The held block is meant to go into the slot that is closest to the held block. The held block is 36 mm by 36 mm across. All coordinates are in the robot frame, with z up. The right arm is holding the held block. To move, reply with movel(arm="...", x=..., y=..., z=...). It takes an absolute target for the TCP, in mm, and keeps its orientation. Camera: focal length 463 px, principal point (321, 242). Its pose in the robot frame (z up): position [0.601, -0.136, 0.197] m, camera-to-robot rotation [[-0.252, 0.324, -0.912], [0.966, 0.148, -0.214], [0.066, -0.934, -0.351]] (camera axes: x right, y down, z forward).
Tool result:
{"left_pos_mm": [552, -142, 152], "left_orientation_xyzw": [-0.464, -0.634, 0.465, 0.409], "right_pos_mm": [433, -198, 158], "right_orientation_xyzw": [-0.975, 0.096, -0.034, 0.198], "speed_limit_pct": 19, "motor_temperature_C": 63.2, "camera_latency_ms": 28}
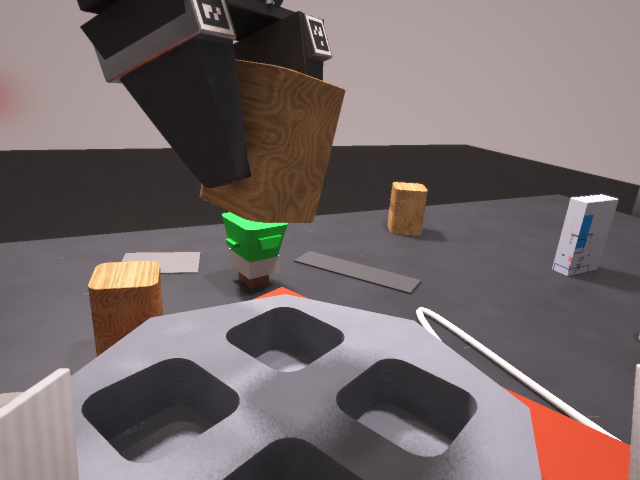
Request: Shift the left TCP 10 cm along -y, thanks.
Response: movel(arm="left", x=552, y=-242, z=152)
